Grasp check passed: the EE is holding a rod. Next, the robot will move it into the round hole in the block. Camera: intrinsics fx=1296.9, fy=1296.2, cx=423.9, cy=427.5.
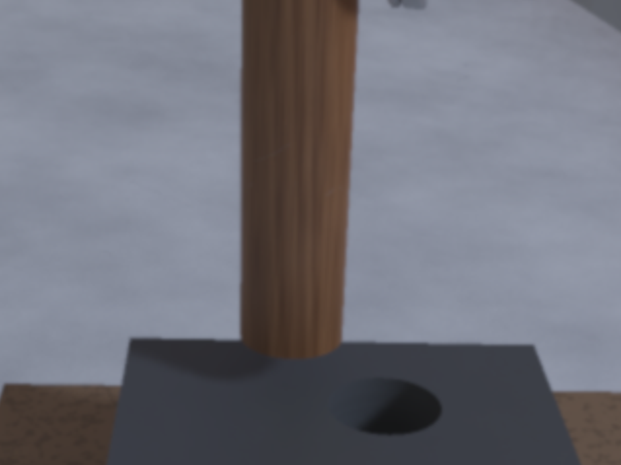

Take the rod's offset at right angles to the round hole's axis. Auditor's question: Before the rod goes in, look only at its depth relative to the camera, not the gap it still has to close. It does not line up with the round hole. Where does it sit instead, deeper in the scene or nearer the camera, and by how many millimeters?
Deeper in the scene, 7 mm

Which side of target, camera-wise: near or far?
Far.

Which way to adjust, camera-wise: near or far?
Near.

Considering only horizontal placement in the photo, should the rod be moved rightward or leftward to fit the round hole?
It should be moved rightward.

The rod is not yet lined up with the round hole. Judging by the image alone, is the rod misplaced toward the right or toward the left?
Toward the left

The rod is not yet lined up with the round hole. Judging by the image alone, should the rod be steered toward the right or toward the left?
Toward the right
